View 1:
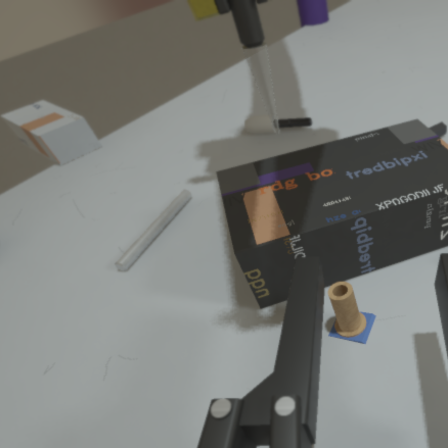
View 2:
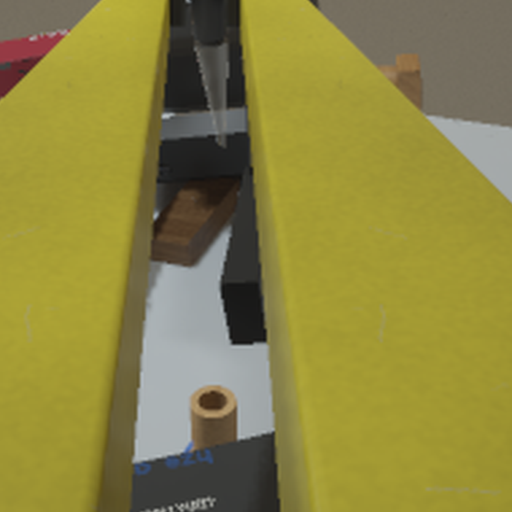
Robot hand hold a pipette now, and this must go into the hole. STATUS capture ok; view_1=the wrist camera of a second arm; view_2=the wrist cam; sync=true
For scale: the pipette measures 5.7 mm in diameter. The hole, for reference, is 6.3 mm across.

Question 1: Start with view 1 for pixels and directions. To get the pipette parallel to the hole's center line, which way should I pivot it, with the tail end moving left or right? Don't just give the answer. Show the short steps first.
Leading end at [277, 133]
20 mm back along its center line: [254, 45]
If it were straight, that would be at [248, 46]
The difference has a component of 5.5 px right
At about 4.38 px/mm, that's 5.5 / 4.38 = 1.3 mm
Its tail end leans asin(1.3 / 20) = 4° that way, so its leading end points left
Answer: Left

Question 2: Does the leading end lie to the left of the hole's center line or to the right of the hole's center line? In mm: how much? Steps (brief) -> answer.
Leading end at [277, 133], hole at [340, 290]
Gap along the axis ≈ 64.0 mm
Pushed straight in, it lands at [331, 292]
Its miss has a component of 8.9 px left
Scale that way ≈ 2.53 px/mm
Offset = 8.9 / 2.53 = 3.5 mm
Answer: 3.5 mm left
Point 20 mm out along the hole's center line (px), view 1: [328, 252]
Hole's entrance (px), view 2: [212, 401]
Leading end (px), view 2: [222, 145]
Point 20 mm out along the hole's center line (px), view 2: [209, 333]
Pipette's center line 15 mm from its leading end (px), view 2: [213, 68]
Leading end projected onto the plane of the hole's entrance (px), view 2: [229, 400]

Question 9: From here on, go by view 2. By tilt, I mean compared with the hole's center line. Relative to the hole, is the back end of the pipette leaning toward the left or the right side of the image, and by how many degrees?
Toward the left side, 4 degrees

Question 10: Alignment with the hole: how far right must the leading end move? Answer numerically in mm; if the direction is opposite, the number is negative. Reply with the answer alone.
-3.5
